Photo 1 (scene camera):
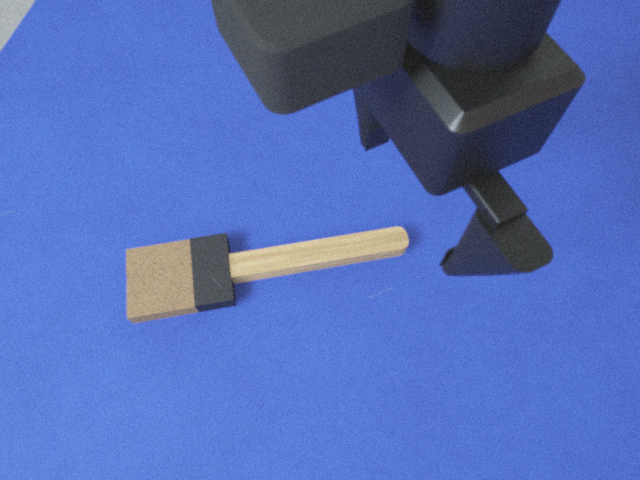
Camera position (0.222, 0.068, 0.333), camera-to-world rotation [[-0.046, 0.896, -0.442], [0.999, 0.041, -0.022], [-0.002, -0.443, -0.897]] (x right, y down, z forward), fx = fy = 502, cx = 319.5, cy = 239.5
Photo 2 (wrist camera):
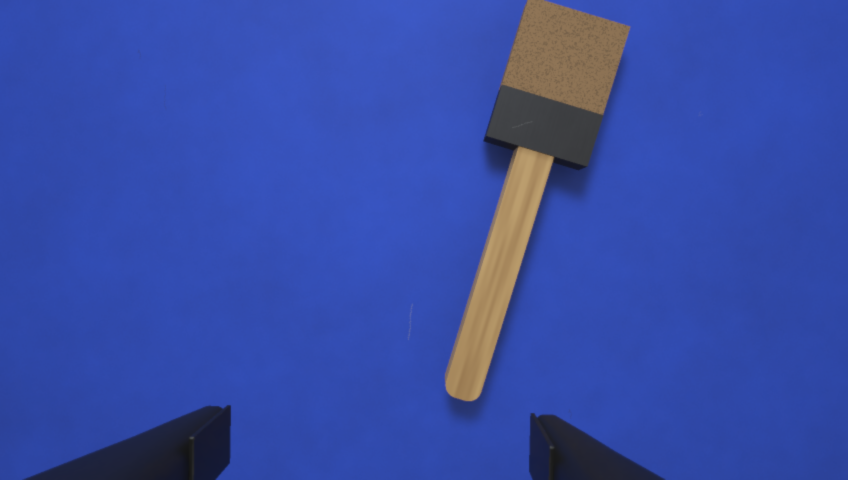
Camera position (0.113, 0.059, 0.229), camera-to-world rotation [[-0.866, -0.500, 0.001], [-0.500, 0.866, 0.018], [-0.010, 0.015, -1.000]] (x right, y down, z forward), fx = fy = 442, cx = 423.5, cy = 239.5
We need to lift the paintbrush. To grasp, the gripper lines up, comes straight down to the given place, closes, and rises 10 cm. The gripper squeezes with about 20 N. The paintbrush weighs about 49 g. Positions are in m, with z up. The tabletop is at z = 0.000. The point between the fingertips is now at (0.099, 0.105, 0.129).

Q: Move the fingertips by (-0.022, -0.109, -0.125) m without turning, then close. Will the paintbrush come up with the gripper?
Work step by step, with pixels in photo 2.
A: Open fingertips: (483, 159) and (618, 161)
Their height above the table: 0.004 m
Way in: clear.
The fingers overlap it by 0.009 m from their tips.
Width at the pads: 0.038 m
Once gripped, the pads press on it about 15° from head-on.
Weight: about 49 g
Center of mass: (530, 162), 0.007 m horizontally from the middle of where it's gripped
The pads can hold that.
Answer: Yes

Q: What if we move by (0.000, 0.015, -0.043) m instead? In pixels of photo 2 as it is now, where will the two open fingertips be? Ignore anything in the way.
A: (266, 414) and (475, 420)

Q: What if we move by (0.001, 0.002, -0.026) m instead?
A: (266, 396) and (503, 402)

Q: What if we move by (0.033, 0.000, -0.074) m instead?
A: (242, 307) and (413, 311)

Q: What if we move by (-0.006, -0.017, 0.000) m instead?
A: (289, 384) and (589, 392)
